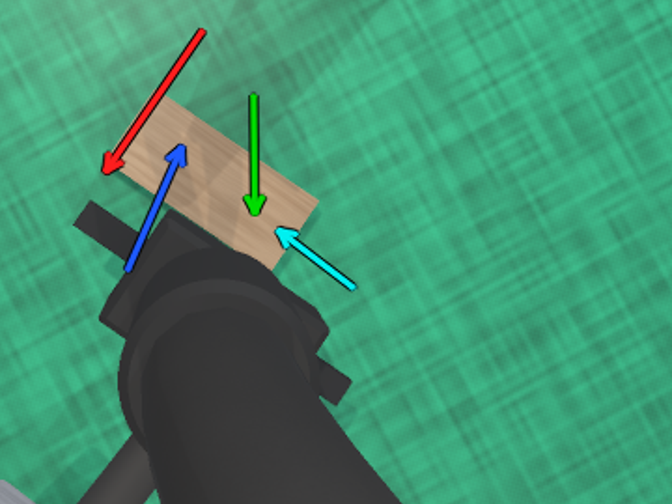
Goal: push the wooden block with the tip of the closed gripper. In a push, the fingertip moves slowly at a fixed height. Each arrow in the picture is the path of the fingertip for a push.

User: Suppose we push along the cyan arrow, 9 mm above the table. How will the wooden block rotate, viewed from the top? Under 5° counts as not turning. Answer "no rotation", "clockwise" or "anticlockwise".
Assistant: no rotation
